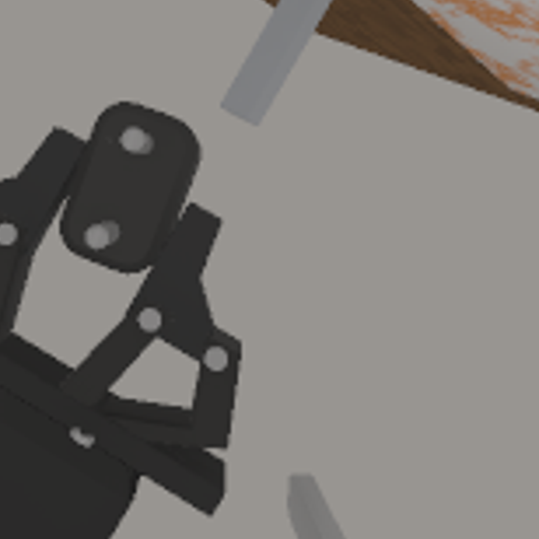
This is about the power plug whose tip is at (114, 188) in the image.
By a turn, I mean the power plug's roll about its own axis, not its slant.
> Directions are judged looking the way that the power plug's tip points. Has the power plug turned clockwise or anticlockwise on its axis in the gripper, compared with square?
clockwise
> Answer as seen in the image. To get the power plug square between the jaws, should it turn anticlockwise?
no
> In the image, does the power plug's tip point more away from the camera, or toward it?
toward
